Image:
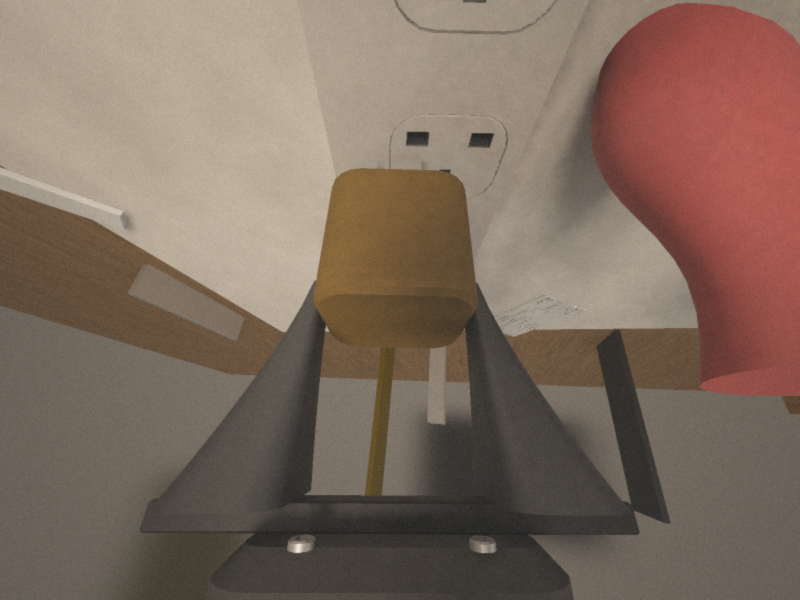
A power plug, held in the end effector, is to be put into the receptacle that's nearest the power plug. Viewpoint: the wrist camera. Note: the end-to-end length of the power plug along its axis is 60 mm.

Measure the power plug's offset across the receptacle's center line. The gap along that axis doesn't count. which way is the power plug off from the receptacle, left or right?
left

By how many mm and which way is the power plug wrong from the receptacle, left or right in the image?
18 mm left

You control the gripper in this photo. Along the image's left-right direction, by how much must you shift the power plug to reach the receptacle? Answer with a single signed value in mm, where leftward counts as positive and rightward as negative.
-18 mm

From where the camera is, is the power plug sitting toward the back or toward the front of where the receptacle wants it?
back

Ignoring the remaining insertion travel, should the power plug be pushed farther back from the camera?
No.
